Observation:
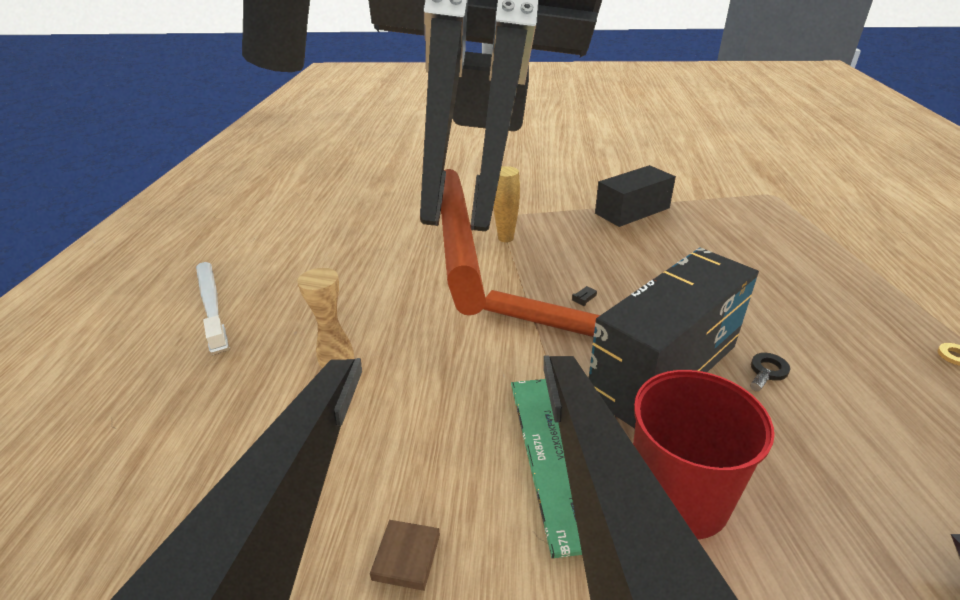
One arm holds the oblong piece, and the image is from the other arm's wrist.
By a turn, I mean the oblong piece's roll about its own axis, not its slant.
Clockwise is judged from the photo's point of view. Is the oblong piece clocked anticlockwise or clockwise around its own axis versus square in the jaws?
Anticlockwise
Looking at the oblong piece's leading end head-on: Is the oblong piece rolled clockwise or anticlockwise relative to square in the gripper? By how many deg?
Anticlockwise, 20.9 degrees
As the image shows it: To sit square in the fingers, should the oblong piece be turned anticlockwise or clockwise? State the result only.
Clockwise
